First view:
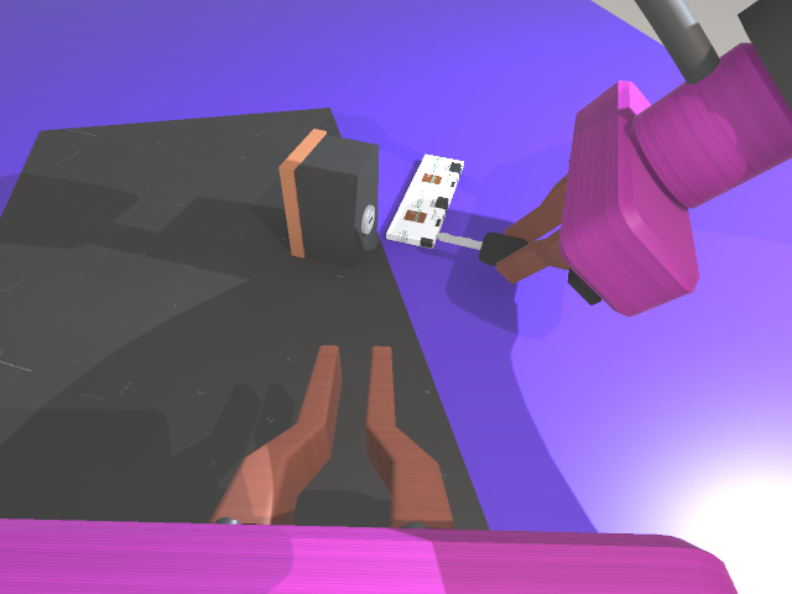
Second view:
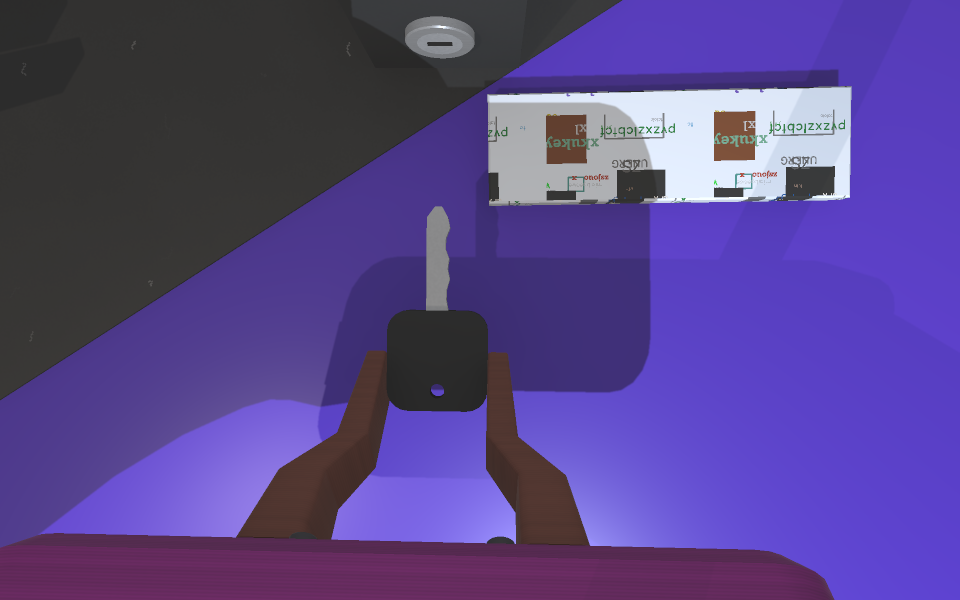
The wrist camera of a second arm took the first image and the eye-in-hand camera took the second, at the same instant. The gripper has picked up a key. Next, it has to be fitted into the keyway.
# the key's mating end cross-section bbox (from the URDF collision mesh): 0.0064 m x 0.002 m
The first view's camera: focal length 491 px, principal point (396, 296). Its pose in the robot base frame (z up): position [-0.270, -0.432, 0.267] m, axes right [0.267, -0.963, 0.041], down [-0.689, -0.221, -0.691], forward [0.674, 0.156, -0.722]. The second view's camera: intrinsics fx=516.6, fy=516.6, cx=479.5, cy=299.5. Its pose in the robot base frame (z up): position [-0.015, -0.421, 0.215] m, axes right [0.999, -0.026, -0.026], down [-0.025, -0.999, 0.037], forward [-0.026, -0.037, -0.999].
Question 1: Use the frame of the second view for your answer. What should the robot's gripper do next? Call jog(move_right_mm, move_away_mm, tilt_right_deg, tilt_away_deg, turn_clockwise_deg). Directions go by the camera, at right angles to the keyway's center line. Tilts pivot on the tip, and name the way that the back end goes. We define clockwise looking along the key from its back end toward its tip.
jog(-0.1, 0.1, 0, 0, 0)
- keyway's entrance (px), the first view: (370, 220)
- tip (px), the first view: (437, 235)
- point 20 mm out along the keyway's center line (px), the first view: (400, 227)
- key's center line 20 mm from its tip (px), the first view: (468, 242)
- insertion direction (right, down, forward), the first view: [-0.95, -0.25, 0.18]
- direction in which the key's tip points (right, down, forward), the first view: [-0.95, -0.25, 0.18]
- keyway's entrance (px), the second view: (439, 44)
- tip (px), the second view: (438, 207)
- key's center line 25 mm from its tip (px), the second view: (438, 297)
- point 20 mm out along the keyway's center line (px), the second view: (439, 118)
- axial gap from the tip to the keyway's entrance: 44.2 mm
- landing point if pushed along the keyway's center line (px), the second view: (440, 43)
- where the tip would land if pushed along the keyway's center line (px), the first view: (370, 220)
